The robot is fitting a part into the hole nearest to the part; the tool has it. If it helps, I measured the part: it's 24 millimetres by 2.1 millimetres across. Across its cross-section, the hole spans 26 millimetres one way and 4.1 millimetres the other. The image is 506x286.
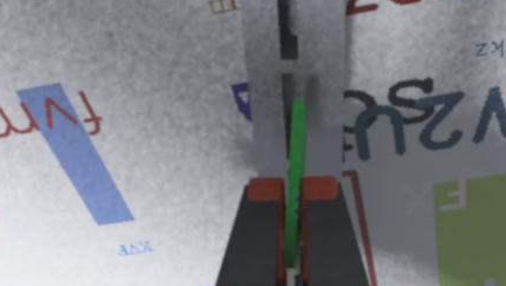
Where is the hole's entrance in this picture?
[292, 119]

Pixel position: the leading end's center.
[300, 119]

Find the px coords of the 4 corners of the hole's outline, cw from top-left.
[281, 73], [299, 72], [302, 159], [286, 160]

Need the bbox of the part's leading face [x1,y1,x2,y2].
[293, 98, 306, 135]

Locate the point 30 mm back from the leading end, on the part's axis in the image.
[292, 260]

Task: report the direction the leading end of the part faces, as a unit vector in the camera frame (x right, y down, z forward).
[0.06, -0.92, 0.38]

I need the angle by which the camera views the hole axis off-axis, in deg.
36°

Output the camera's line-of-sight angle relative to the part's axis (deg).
70°

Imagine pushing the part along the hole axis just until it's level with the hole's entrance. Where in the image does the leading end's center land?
[300, 99]

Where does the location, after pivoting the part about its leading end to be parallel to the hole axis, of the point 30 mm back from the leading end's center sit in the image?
[303, 222]

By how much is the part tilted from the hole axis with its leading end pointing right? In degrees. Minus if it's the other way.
4

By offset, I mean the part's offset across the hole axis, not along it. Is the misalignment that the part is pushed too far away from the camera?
No

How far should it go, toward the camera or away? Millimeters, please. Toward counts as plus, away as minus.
-5.8 mm

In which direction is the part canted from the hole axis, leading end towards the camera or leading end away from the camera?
Towards

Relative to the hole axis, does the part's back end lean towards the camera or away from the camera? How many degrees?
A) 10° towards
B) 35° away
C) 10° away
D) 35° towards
B

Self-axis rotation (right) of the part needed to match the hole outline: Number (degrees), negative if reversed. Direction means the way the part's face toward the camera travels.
0

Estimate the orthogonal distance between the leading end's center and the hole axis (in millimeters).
6.1 mm
